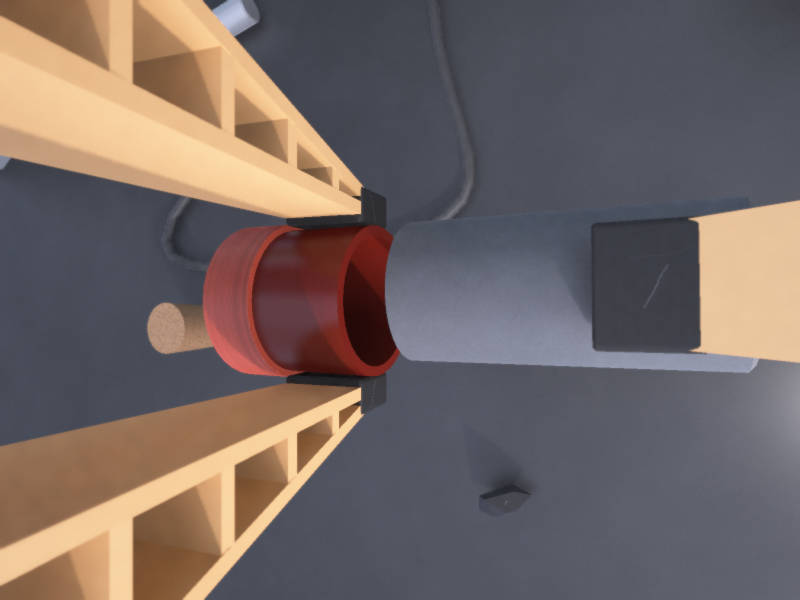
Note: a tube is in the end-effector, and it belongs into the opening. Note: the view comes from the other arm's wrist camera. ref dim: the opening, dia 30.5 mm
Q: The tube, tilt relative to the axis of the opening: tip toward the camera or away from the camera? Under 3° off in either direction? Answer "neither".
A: neither

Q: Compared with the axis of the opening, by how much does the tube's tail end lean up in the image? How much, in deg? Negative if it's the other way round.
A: 1

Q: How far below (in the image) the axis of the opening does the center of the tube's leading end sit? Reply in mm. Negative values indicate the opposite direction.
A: -2

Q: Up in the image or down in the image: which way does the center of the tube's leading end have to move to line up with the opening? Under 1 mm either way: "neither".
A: Down

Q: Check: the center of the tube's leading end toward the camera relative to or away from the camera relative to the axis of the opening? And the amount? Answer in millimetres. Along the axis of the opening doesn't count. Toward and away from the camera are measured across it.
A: Toward, 3 mm

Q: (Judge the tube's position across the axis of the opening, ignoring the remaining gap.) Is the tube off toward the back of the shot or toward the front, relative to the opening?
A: Toward the front
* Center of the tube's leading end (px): (415, 291)
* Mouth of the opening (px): (377, 300)
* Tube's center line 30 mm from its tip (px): (556, 288)
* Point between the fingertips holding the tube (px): (605, 292)
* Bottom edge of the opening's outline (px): (378, 366)
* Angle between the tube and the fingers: 0°

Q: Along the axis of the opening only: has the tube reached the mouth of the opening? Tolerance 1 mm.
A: No
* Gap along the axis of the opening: 11 mm
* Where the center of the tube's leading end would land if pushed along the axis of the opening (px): (371, 291)
